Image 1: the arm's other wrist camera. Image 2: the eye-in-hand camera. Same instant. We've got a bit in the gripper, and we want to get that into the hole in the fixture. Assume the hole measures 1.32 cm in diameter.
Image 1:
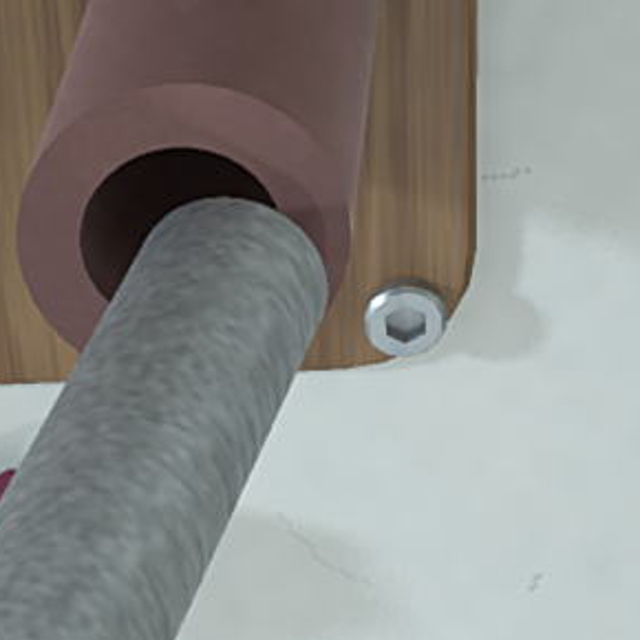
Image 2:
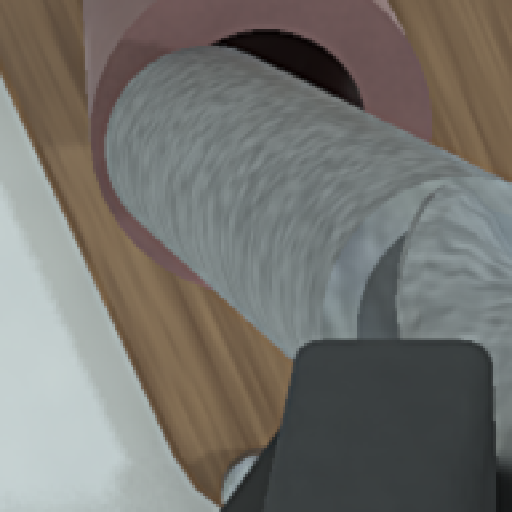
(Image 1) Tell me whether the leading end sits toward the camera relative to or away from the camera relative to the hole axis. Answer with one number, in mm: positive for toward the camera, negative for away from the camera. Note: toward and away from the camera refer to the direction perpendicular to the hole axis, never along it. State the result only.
0
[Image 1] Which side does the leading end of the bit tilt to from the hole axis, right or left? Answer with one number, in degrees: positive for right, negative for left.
9
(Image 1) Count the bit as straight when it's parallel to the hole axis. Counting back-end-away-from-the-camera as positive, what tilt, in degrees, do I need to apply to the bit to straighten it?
-6 degrees
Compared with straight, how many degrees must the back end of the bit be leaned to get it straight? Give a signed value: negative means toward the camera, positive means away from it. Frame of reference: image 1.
-6°
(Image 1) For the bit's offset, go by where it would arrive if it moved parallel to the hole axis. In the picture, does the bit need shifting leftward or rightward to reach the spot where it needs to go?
It needs shifting leftward.
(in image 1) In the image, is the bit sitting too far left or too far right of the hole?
Right
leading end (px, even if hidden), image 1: (236, 273)
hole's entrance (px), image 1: (180, 240)
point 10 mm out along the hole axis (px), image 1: (162, 314)
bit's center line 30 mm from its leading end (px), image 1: (96, 548)
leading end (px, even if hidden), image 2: (200, 142)
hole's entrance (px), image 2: (263, 130)
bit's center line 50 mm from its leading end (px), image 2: (410, 283)
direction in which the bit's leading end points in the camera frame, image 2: [-0.34, -0.05, 0.94]
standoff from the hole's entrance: 2 mm
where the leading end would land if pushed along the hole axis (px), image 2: (199, 133)
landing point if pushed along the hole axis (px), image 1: (239, 257)
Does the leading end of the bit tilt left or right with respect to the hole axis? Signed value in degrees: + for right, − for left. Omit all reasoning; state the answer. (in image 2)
-10
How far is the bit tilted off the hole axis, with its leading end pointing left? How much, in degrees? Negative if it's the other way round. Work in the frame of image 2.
10
